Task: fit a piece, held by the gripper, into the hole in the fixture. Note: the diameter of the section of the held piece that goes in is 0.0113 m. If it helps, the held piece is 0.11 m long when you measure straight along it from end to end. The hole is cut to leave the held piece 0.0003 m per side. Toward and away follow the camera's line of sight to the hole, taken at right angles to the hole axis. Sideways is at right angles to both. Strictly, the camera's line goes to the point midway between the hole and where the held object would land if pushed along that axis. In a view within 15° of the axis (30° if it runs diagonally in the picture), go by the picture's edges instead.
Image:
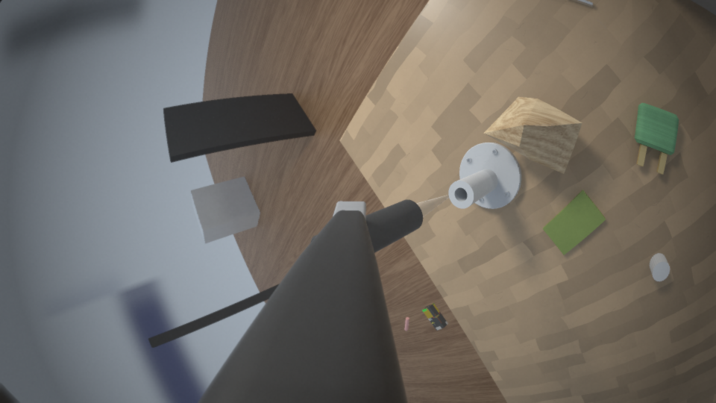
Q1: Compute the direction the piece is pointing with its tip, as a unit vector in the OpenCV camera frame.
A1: [0.73, -0.27, 0.63]
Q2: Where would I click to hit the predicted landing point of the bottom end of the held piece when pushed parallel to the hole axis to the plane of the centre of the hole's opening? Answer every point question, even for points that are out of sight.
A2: (463, 188)
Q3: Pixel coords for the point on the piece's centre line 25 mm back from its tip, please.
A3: (429, 205)
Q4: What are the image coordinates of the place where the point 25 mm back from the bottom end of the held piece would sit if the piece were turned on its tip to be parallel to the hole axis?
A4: (429, 205)
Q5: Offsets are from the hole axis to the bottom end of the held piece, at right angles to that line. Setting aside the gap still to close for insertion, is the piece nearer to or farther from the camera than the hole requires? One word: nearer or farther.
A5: nearer
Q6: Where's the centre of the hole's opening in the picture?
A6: (460, 194)
